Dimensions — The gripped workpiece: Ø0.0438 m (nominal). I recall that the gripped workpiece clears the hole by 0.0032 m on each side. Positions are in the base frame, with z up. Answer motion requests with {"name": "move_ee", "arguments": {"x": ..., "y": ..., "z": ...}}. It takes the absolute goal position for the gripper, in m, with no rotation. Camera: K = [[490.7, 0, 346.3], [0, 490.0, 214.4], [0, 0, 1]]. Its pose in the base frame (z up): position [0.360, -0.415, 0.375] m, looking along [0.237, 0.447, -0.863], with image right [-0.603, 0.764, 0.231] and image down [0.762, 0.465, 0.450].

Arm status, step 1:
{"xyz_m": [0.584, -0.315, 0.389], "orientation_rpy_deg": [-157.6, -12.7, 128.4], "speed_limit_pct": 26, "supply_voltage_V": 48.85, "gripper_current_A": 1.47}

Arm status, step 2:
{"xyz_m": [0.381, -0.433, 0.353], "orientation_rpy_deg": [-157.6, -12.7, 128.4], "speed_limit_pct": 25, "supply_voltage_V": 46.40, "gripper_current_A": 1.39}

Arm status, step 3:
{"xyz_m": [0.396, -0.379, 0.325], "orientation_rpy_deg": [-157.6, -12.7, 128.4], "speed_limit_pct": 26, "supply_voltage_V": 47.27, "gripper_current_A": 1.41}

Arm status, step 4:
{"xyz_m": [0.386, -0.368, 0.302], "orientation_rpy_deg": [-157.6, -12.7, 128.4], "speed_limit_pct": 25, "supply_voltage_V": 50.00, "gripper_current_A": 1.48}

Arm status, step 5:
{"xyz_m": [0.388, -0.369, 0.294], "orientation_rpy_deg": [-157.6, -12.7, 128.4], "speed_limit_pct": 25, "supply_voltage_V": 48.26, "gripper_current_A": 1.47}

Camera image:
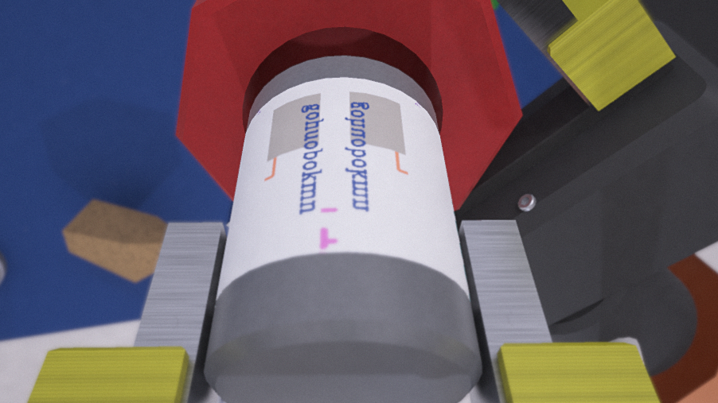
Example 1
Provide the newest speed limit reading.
25%

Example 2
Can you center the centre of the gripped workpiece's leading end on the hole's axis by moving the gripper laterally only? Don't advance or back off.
{"name": "move_ee", "arguments": {"x": 0.390, "y": -0.367, "z": 0.293}}

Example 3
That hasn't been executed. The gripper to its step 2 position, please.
{"name": "move_ee", "arguments": {"x": 0.381, "y": -0.433, "z": 0.353}}

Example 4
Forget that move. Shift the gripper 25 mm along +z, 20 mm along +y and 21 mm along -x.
{"name": "move_ee", "arguments": {"x": 0.367, "y": -0.349, "z": 0.319}}
